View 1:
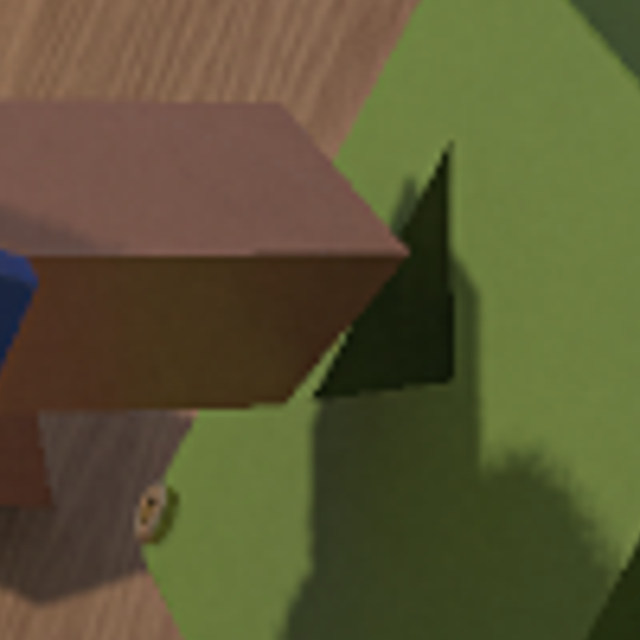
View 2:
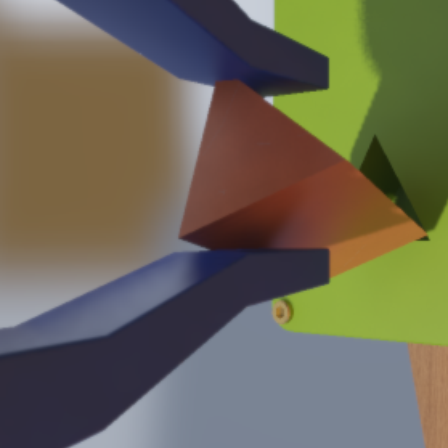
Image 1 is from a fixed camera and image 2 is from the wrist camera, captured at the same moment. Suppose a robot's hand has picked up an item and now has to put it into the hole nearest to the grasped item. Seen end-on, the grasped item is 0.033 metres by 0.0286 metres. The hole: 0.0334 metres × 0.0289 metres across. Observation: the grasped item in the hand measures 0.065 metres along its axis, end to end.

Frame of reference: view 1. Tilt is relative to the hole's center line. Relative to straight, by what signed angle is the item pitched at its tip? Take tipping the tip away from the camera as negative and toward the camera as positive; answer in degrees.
-8°
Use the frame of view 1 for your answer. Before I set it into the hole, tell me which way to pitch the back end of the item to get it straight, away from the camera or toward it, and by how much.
Away from the camera by 8°
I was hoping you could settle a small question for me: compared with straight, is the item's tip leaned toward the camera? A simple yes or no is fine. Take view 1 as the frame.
No
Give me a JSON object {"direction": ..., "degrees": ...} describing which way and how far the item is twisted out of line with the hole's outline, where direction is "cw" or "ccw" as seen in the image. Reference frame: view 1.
{"direction": "ccw", "degrees": 25}
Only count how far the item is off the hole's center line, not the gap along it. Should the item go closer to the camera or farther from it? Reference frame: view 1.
Closer
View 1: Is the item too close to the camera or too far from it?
Too far
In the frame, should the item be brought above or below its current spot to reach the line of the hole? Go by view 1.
Below
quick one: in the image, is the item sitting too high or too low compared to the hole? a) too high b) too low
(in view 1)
a
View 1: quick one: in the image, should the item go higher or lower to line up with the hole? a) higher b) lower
b
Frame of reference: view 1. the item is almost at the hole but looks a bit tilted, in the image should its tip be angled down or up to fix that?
its tip should be angled down.
